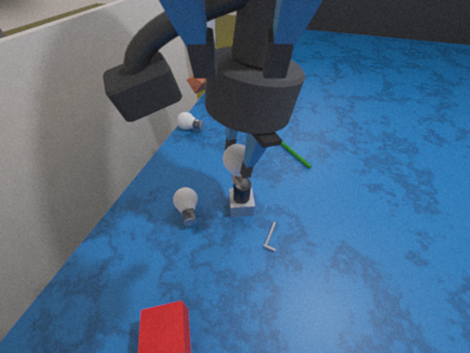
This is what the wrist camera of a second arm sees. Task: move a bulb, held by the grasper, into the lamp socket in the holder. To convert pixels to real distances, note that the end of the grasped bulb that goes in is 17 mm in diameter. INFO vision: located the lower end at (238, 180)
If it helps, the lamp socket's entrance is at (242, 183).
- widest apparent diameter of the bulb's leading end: 12 px
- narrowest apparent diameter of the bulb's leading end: 9 px
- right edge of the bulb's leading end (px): (245, 180)
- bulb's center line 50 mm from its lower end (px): (236, 149)
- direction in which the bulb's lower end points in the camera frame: [0.06, 0.66, 0.75]
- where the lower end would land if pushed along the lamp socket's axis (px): (238, 181)
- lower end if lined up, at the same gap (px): (242, 182)

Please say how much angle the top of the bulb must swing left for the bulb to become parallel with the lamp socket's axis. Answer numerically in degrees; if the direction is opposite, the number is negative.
-3

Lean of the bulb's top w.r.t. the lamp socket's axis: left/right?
left

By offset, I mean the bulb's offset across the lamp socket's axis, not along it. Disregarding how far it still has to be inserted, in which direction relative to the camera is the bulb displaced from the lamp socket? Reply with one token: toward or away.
away

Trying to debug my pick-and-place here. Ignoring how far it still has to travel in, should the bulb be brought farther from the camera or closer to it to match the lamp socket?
Closer
